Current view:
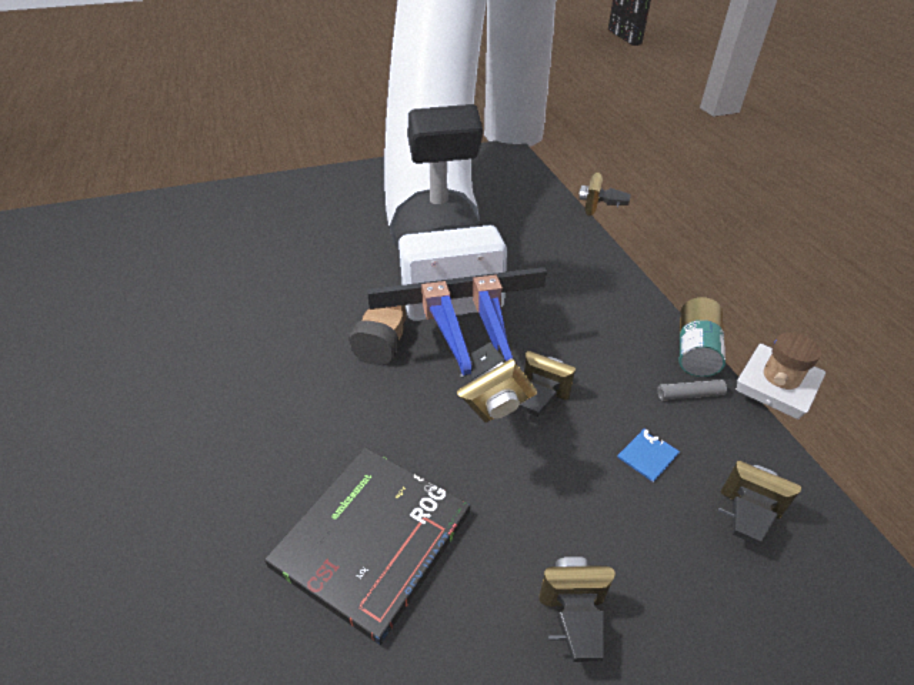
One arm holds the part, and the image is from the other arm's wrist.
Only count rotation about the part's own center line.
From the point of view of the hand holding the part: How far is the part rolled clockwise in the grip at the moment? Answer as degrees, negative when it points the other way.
30

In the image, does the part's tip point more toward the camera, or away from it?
toward

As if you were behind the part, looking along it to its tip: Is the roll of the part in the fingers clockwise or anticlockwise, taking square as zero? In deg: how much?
clockwise, 30°
